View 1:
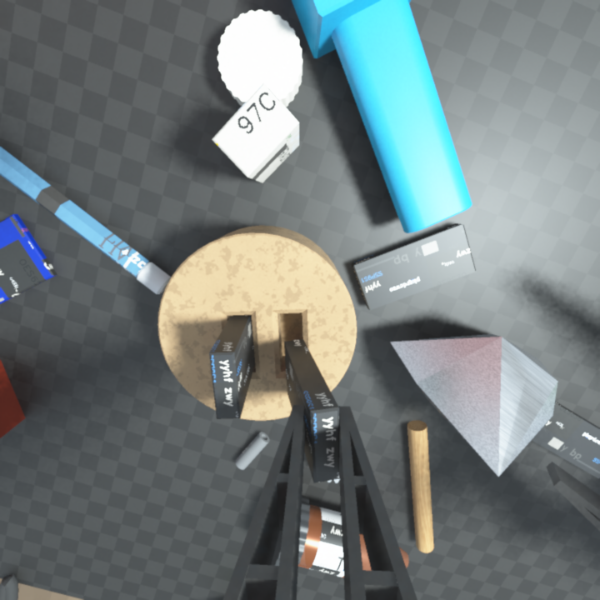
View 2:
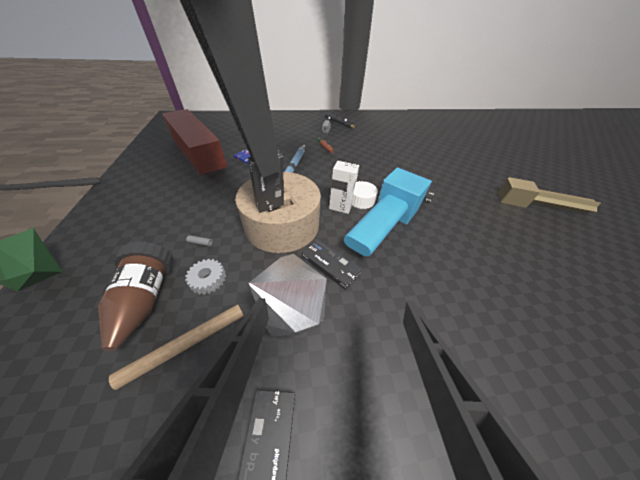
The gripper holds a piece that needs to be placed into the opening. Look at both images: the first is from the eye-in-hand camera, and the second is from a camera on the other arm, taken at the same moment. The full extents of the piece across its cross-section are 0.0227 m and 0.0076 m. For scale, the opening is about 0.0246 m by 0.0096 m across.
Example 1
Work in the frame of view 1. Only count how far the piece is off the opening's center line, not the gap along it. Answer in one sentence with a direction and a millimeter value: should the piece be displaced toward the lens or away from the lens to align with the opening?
It should be displaced 8.9 mm toward the lens.
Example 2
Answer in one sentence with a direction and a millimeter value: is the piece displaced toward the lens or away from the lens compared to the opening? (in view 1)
It is displaced 8.9 mm away from the lens.
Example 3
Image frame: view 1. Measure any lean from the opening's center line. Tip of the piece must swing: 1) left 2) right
2
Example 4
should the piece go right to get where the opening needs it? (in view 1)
no
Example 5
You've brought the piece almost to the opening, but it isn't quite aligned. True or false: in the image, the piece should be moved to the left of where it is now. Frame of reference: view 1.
True
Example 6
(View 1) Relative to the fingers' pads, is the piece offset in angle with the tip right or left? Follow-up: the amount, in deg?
13° left
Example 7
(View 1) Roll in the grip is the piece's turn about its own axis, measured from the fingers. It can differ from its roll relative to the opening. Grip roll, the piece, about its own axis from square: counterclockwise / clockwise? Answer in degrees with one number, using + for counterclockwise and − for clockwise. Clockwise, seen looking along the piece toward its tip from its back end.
2
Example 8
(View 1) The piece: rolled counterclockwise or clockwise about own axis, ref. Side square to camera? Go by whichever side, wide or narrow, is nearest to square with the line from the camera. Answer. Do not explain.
clockwise
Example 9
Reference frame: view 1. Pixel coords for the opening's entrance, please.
[291, 344]
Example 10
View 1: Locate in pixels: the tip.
[295, 366]
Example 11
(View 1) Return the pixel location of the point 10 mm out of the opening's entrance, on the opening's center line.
[290, 354]
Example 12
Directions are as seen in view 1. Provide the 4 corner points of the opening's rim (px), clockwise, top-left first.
[277, 315], [302, 314], [304, 372], [280, 373]
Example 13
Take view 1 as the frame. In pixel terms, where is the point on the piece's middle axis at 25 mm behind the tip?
[307, 398]
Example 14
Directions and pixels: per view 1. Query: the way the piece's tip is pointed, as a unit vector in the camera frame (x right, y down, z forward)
[-0.17, -0.27, 0.95]
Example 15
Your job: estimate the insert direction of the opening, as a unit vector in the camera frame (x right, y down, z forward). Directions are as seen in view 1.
[0.01, -0.27, 0.96]
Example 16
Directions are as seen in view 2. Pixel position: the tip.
[270, 206]
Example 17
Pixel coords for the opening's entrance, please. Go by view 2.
[279, 203]
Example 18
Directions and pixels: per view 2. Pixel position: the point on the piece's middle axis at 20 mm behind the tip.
[268, 189]
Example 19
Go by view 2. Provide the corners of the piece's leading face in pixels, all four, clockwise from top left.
[257, 207], [280, 200], [283, 205], [259, 213]
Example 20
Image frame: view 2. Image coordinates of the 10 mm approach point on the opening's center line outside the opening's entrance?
[278, 194]
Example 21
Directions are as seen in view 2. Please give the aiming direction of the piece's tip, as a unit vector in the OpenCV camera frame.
[-0.12, 0.54, 0.84]
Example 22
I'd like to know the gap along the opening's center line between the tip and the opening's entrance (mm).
0.8
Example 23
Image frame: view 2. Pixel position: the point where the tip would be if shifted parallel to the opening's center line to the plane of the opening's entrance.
[270, 207]
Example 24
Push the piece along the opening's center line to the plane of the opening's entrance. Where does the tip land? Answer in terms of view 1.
[295, 365]
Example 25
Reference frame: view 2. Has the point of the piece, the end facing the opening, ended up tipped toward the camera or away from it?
Away from it
